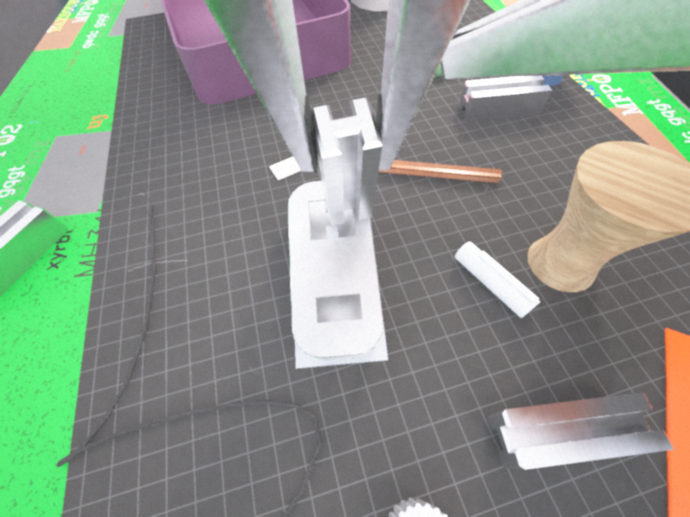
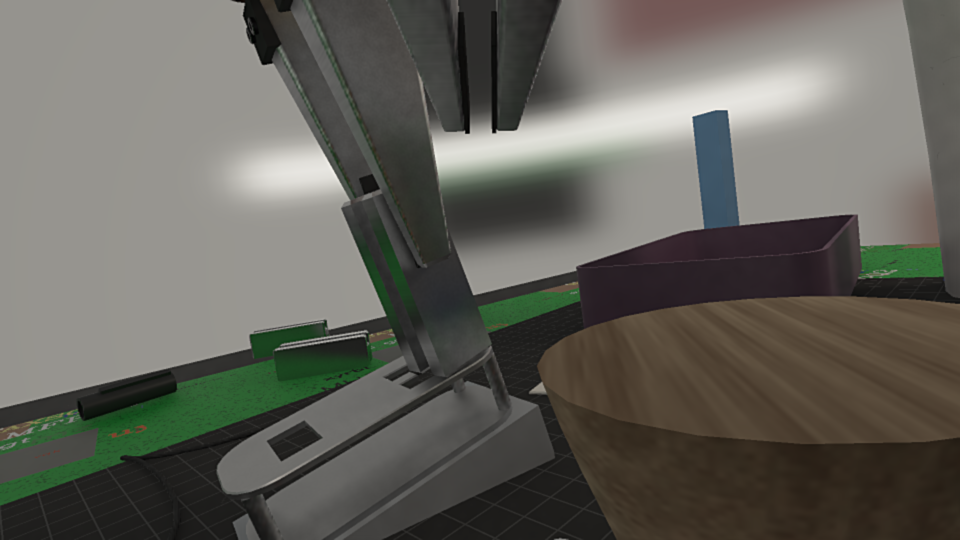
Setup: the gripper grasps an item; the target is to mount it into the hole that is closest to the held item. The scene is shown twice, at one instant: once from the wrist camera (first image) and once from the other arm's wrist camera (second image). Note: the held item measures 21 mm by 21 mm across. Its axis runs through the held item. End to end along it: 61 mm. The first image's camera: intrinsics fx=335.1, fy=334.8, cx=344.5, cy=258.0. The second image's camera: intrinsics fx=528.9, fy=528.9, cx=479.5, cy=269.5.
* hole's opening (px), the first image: [331, 217]
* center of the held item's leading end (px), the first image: [347, 204]
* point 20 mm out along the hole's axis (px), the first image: [329, 198]
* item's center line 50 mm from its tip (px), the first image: [345, 144]
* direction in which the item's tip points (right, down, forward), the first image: [0.02, 0.30, 0.95]
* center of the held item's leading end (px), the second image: [451, 360]
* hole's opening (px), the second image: [424, 366]
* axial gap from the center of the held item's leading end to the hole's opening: 0.4 mm
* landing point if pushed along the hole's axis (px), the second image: [451, 361]
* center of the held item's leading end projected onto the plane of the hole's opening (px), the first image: [347, 204]

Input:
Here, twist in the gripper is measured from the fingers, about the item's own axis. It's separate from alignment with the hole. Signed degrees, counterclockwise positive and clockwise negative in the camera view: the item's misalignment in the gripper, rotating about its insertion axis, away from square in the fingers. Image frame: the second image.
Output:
12.3°

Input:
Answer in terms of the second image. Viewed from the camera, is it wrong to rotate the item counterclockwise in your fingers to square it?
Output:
Yes

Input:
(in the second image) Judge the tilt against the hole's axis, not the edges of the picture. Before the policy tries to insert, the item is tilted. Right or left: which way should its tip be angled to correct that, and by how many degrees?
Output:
Left, 1.6 degrees

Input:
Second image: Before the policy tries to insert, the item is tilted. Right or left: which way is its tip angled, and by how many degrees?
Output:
Right, 1.6 degrees

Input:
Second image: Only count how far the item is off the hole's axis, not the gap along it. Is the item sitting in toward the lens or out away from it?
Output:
in

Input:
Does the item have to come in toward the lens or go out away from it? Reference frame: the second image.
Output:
out

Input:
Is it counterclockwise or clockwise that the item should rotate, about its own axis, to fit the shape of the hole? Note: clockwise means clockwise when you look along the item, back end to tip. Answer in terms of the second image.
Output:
clockwise

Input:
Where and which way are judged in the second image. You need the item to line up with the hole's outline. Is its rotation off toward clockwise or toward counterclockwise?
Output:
It's off toward counterclockwise.

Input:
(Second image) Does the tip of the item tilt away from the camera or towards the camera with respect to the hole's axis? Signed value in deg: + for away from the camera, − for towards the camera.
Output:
0.6
